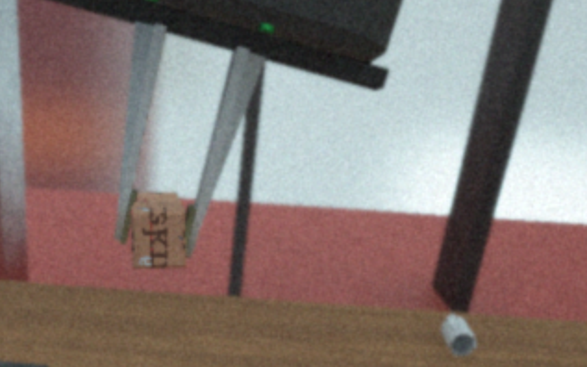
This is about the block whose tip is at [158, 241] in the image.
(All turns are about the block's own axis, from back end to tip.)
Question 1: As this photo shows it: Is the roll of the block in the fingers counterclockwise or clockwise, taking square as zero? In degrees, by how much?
Counterclockwise, 15 degrees

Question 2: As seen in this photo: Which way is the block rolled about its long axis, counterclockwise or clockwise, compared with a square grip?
Counterclockwise

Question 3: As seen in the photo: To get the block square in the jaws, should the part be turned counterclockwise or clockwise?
Clockwise

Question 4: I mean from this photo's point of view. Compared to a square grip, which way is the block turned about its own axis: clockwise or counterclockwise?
Counterclockwise
